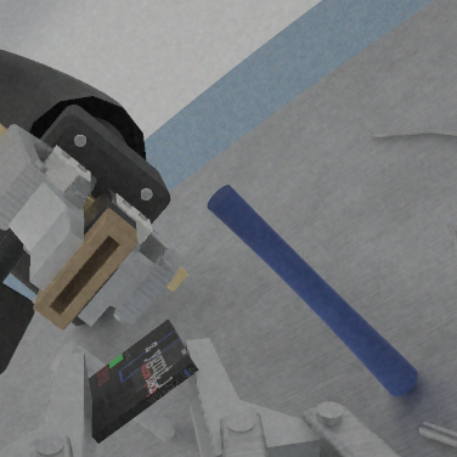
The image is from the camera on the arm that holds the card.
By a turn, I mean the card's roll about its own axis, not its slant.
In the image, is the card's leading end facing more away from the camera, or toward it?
Away

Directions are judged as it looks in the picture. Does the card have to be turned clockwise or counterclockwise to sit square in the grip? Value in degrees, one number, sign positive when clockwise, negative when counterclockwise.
30

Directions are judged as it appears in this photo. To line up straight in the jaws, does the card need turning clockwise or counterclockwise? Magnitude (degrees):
Clockwise, 30°
